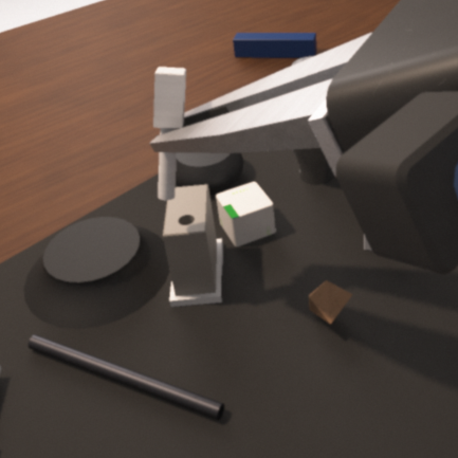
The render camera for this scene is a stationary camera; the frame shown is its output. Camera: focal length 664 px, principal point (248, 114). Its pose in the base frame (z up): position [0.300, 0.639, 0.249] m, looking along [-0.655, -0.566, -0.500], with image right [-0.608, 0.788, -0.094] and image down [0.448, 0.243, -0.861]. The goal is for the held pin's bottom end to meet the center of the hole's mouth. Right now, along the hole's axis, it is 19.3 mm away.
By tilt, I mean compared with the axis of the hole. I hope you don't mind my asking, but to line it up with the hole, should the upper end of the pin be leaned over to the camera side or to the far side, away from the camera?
Camera side
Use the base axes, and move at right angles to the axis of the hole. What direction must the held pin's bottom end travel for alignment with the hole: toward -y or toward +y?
+y
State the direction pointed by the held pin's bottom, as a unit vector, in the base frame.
[0.30, 0.03, -0.95]
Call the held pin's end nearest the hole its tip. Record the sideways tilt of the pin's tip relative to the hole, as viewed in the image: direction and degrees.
Left, 12°
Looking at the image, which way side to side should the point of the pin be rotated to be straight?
Right
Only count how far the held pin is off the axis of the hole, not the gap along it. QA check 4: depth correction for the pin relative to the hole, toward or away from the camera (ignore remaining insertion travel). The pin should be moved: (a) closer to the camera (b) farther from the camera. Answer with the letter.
b
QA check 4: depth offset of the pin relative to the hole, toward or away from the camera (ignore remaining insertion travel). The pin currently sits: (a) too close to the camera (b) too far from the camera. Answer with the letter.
a
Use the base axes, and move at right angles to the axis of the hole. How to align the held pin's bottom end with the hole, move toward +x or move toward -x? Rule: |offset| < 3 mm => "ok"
-x
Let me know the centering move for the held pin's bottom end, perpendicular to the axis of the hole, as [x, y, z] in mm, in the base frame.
[-8.5, 1.2, 0.0]
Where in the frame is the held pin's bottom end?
(166, 196)
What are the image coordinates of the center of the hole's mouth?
(186, 219)
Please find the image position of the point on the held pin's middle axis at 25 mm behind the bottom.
(168, 146)
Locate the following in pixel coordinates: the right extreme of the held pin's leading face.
(174, 196)
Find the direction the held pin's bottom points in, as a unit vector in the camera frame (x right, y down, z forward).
[-0.07, 0.96, 0.26]
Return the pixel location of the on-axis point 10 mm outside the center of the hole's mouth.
(183, 203)
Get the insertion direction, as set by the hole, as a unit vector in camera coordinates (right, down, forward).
[0.09, 0.86, 0.50]
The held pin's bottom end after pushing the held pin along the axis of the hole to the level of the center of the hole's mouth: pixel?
(172, 228)
